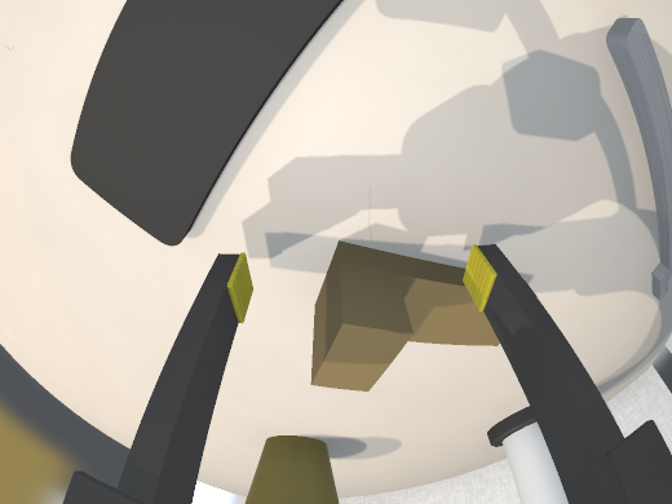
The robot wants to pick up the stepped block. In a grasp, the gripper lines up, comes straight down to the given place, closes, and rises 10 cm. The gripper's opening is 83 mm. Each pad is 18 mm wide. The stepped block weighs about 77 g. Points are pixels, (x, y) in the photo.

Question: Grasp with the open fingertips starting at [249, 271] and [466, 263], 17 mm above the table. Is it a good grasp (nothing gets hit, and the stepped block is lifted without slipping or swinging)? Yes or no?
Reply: Yes
